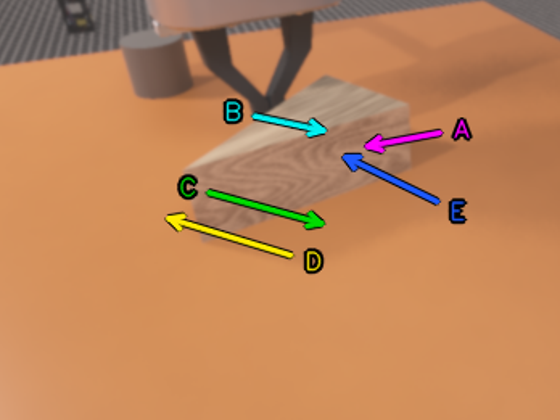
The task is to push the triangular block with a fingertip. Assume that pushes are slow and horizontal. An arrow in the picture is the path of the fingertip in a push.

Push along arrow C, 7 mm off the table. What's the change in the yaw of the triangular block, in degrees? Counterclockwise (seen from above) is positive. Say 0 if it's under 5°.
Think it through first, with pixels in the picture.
The push goes from [209, 192] to [321, 223].
In the picture, it goes mostly right.
The center of mass is at [318, 145]. Projected to the push's height, it's at [320, 165].
The push's line passes below the center of mass.
Pushing right, below the center of mass, turns it counterclockwise.
Answer: 52
